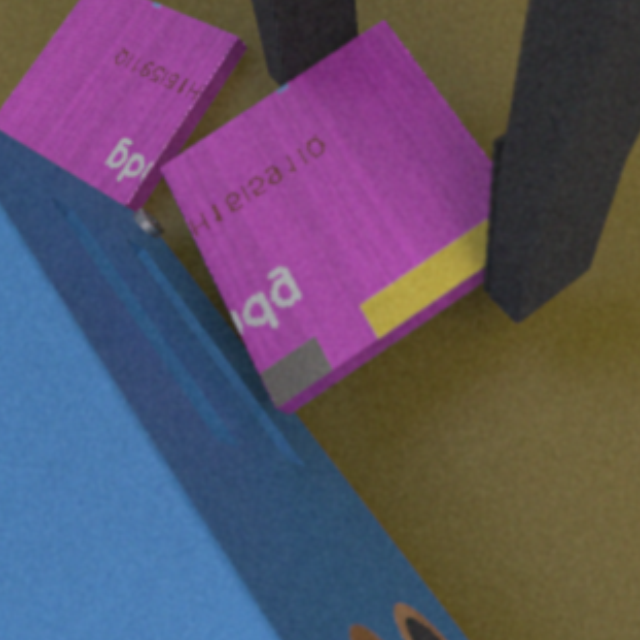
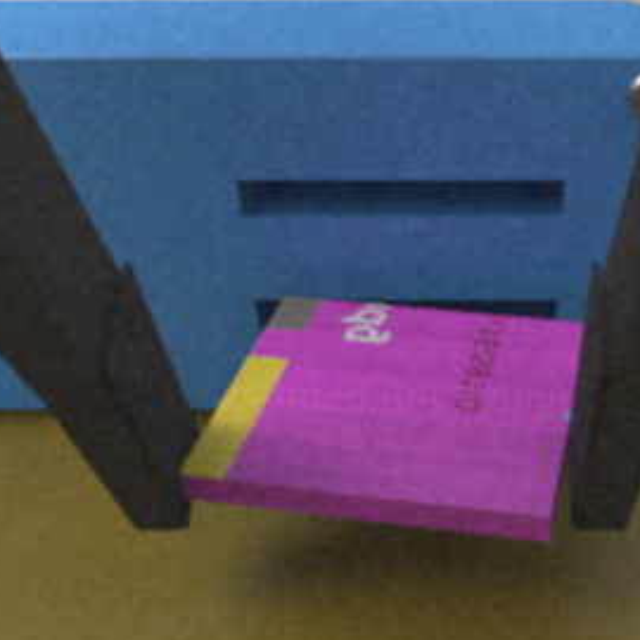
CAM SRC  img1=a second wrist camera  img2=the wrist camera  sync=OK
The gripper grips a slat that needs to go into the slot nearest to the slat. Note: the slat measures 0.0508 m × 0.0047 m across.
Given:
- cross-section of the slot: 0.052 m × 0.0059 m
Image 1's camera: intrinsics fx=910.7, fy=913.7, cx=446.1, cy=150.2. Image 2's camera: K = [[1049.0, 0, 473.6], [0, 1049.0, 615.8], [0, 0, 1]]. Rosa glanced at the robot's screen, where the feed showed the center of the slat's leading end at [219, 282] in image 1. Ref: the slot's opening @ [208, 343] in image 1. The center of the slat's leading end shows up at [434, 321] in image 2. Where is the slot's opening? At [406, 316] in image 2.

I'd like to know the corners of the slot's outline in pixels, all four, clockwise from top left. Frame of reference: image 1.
[124, 237], [144, 248], [304, 465], [287, 460]

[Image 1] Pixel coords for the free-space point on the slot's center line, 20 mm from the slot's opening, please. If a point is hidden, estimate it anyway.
[296, 257]

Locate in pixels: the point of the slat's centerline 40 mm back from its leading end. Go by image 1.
[419, 148]

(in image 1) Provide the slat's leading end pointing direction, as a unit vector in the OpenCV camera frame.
[-0.83, 0.56, -0.05]

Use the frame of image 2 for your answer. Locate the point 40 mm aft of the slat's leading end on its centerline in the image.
[376, 470]

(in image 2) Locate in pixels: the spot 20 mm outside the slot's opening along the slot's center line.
[401, 375]

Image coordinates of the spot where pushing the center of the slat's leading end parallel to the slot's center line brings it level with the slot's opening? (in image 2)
[435, 299]

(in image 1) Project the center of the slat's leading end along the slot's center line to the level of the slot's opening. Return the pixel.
[182, 317]

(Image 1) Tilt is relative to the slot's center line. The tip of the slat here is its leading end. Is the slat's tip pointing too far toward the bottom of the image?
No

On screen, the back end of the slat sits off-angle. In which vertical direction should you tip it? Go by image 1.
Up

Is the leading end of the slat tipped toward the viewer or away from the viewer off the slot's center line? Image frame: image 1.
away

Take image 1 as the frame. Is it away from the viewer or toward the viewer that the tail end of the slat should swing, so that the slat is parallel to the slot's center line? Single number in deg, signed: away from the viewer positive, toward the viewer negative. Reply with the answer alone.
2.8
